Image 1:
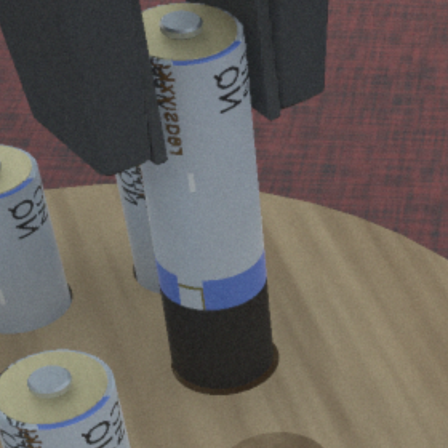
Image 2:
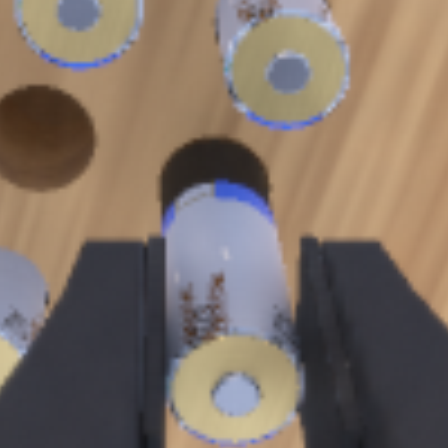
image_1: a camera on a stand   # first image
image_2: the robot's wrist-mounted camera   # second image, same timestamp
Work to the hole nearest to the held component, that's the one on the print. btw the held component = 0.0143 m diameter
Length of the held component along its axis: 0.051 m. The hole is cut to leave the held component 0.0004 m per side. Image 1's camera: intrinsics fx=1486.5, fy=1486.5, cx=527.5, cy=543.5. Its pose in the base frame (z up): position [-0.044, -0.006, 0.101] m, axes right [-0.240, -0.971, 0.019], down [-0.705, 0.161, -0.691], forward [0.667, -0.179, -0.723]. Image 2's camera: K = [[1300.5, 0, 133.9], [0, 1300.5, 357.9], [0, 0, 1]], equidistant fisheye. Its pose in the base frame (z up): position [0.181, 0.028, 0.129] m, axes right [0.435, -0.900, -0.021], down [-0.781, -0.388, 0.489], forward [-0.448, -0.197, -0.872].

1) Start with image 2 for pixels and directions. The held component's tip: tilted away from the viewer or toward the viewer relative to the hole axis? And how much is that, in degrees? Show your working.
If it were straight, the held component would be seen about 22° from end-on
It's seen about 24° from end-on
Its back end leans 24 - 22 = 2° away from the viewer, so its tip points toward the viewer
Final answer: 2 deg toward
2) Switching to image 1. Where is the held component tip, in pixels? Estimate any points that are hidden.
(223, 357)
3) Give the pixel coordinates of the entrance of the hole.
(225, 360)
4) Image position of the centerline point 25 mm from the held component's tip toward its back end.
(204, 209)
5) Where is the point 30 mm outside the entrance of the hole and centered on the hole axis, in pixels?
(195, 177)
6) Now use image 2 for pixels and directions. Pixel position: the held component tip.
(213, 187)
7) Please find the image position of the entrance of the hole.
(214, 189)
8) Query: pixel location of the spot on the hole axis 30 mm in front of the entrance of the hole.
(223, 286)
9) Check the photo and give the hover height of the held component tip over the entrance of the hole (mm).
0.4
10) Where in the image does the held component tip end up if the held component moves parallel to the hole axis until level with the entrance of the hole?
(213, 186)
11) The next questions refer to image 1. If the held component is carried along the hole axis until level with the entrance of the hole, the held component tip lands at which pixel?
(223, 359)
